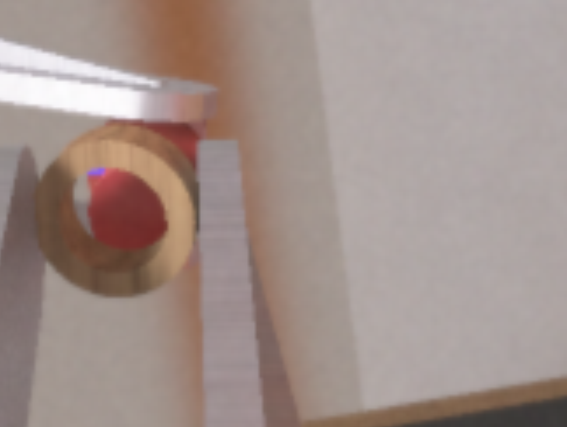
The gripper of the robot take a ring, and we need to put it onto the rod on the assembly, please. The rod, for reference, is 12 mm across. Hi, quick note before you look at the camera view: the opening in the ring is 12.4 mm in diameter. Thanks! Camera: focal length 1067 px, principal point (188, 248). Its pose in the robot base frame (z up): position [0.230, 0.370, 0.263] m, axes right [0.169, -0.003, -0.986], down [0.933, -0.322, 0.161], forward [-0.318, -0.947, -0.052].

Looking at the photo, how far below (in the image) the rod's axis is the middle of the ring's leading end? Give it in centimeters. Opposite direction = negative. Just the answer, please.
-0.31

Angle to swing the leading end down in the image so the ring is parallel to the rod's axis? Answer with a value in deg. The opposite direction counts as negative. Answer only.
9

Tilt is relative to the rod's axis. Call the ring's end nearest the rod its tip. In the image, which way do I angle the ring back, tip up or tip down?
Tip down

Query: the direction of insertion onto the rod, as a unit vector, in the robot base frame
[-0.51, -0.85, -0.09]

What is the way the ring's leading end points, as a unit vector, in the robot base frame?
[-0.61, -0.76, -0.25]
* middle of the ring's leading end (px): (125, 200)
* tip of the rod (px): (135, 213)
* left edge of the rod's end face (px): (88, 213)
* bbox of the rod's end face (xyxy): [88, 166, 183, 259]
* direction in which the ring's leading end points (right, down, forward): [0.14, -0.36, 0.92]

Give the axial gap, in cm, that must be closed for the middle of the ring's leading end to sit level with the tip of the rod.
Hard to tell when looking along the axis: probably 0.00 to 1.10 cm. A look from the side would help.
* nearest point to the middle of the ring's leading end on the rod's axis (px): (131, 226)
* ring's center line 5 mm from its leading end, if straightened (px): (122, 208)
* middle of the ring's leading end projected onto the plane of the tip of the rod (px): (129, 188)
